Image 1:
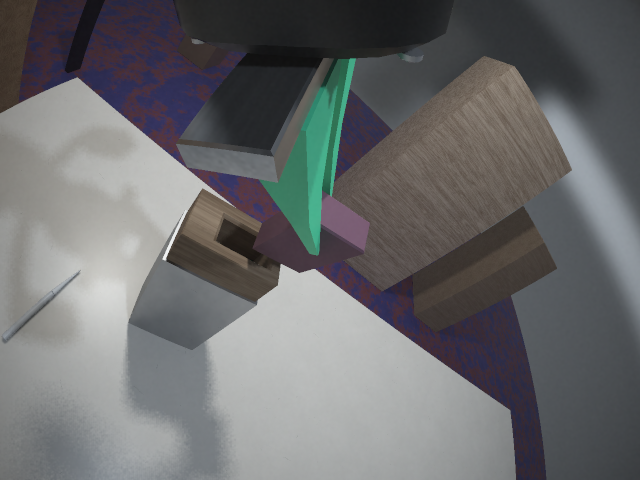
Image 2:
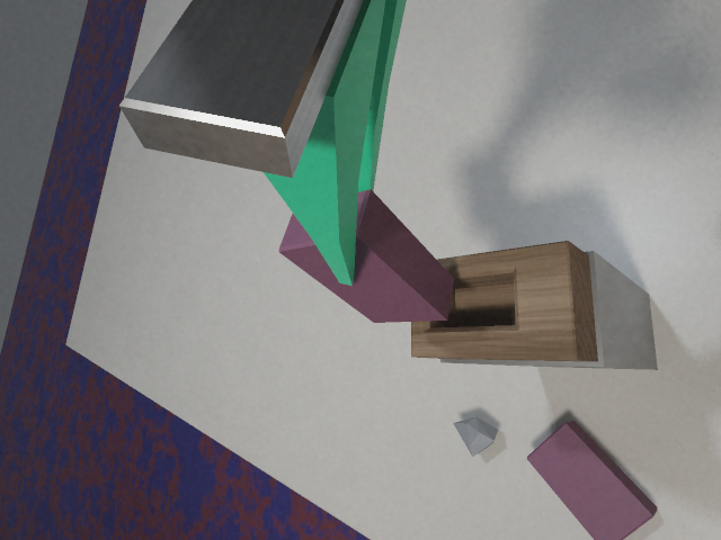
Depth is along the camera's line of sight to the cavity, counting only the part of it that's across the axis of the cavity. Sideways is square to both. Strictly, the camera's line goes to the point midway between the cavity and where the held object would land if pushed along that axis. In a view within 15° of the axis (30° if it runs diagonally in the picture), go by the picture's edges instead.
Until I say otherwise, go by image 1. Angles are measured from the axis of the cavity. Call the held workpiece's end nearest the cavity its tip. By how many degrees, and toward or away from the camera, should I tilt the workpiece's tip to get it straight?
18.3 degrees, toward the camera.
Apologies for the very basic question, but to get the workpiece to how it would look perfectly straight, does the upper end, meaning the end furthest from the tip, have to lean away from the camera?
Yes
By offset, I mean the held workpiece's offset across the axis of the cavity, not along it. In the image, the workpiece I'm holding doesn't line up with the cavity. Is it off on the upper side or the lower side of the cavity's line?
lower
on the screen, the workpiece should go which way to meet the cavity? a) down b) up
b
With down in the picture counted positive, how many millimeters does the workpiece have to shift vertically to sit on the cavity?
-16.8 mm
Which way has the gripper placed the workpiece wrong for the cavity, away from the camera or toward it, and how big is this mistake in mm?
Away from the camera, 8.6 mm.
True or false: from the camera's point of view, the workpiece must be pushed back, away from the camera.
False
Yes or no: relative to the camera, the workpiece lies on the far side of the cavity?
Yes
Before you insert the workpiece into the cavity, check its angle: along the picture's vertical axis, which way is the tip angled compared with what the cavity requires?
Up
